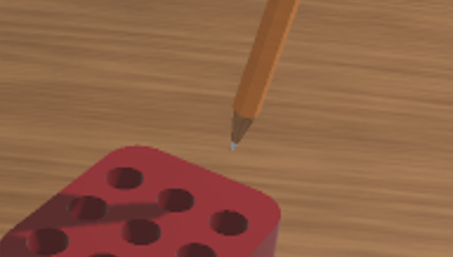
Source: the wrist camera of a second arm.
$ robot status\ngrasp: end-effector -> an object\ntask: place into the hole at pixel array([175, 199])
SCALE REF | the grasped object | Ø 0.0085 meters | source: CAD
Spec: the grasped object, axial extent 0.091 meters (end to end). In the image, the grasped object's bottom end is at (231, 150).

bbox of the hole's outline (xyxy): [155, 188, 195, 212]
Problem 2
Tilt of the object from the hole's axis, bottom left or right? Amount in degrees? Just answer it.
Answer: 10.1° left
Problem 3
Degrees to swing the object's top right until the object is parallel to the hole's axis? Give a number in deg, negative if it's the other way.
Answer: -10.1
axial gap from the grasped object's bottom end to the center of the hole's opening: 21.4 mm
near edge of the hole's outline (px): (173, 212)
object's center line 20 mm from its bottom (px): (250, 96)
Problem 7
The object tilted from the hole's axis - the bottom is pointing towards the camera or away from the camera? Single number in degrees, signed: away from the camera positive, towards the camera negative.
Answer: 2.0
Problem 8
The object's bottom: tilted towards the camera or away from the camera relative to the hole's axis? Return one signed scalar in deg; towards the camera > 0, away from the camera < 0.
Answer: -2.0
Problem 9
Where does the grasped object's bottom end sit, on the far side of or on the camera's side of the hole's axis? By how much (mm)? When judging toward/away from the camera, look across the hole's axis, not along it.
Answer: 1.3 mm to the camera's side
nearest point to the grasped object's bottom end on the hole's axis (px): (180, 143)
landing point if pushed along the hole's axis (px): (225, 207)
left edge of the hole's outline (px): (155, 198)
